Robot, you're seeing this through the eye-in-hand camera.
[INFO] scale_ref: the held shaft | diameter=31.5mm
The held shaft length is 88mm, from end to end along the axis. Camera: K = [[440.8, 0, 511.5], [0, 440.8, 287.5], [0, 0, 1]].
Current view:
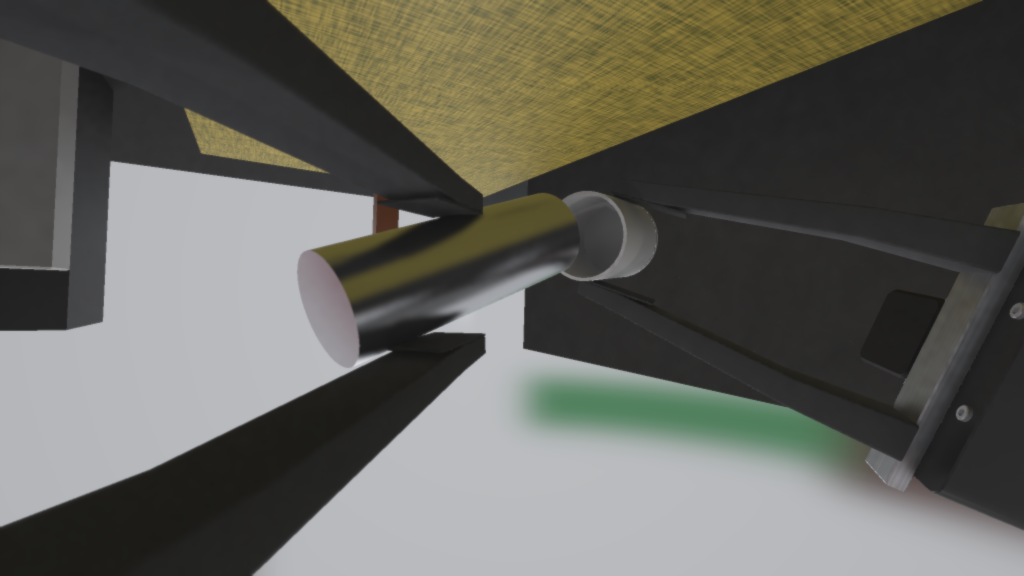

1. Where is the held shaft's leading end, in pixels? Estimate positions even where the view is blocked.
x=546, y=234
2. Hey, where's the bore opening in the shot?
x=583, y=236
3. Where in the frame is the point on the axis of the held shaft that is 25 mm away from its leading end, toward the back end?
x=500, y=250
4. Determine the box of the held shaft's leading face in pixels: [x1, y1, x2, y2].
[516, 193, 579, 273]
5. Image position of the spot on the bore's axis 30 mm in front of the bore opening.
x=545, y=233
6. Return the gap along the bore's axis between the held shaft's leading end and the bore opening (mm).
15.8 mm
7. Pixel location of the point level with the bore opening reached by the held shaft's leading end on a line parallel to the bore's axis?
x=565, y=235
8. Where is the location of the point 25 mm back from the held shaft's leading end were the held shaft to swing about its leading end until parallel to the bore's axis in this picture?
x=508, y=231
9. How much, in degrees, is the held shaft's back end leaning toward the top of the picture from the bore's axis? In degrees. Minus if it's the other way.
-16
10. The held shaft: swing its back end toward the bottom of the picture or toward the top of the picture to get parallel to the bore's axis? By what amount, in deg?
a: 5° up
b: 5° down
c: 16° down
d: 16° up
d
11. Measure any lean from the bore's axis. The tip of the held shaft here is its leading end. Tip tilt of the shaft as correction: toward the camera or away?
As correction, the tip should be tilted 9° away from the camera.
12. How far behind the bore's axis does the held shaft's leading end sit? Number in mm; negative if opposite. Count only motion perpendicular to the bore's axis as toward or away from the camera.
8.1
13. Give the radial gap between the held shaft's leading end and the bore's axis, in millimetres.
8.1 mm
